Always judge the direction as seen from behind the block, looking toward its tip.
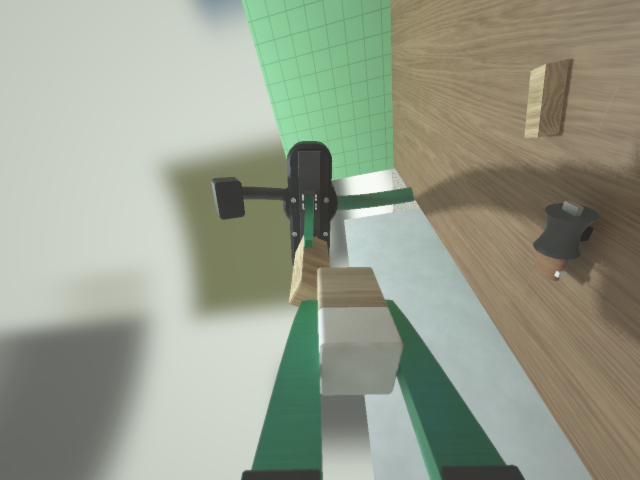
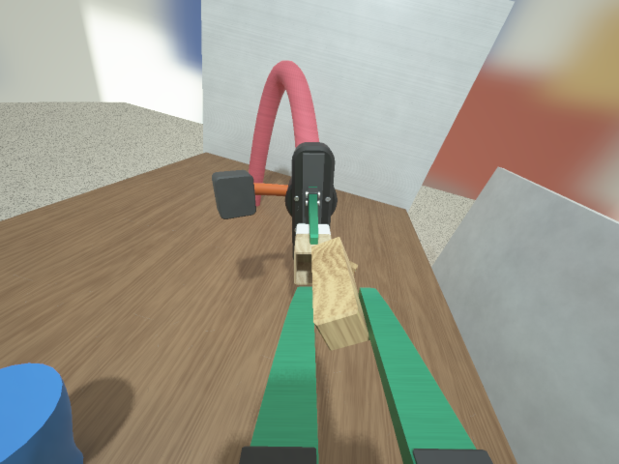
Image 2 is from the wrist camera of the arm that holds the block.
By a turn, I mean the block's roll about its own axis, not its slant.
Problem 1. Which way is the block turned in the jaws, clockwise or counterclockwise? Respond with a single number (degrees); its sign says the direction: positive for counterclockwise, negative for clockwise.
24
